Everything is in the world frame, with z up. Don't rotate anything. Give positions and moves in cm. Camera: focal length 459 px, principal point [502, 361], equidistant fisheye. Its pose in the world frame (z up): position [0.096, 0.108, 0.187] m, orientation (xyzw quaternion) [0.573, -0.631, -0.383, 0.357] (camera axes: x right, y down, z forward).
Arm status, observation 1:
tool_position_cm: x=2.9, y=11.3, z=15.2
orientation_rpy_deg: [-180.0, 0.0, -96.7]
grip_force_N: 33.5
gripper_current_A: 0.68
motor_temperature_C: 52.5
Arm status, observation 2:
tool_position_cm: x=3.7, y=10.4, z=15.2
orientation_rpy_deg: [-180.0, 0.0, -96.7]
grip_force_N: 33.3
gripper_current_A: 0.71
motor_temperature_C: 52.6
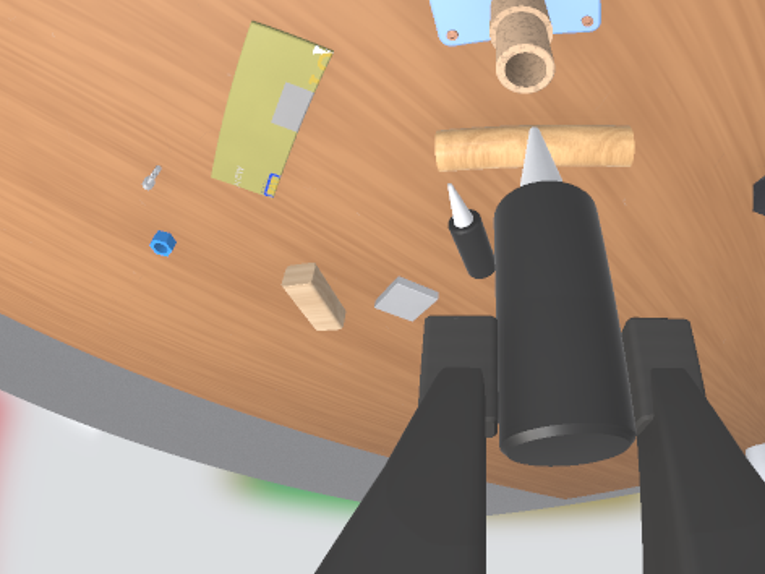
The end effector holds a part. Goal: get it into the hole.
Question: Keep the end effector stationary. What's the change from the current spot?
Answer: x=0.0, y=0.0, z=0.0

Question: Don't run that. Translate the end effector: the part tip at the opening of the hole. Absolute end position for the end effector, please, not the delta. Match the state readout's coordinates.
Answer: x=3.6, y=10.4, z=12.0

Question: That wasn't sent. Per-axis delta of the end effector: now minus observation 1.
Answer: x=0.8, y=-0.9, z=0.0

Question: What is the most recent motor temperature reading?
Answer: 52.6 C

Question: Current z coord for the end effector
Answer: 15.2 cm
